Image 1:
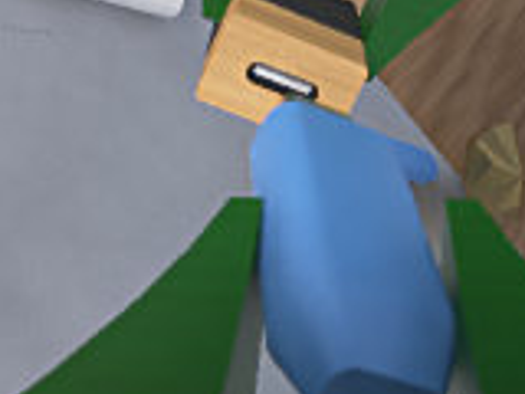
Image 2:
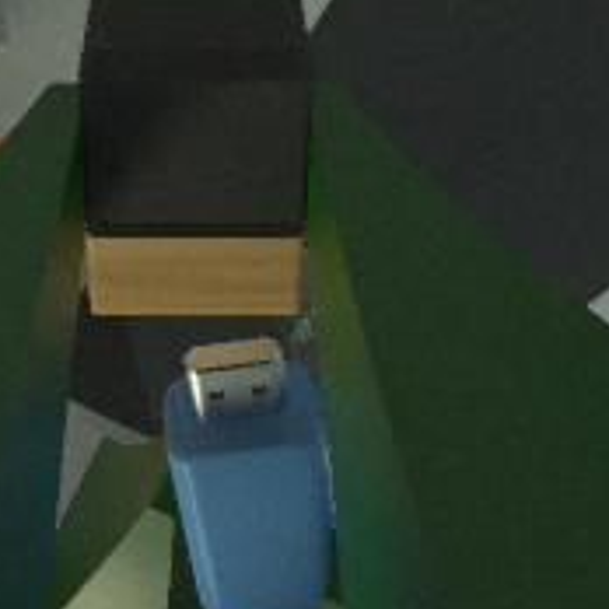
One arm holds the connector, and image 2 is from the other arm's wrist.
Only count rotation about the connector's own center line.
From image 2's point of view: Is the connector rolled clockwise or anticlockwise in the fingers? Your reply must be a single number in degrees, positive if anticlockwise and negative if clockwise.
27

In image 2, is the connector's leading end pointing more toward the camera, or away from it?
toward

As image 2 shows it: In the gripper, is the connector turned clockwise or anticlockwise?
anticlockwise

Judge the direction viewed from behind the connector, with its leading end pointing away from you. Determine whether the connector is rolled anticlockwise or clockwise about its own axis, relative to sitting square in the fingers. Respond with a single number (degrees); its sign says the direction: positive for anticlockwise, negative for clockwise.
-27

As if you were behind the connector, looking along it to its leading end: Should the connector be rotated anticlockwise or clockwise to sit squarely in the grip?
anticlockwise
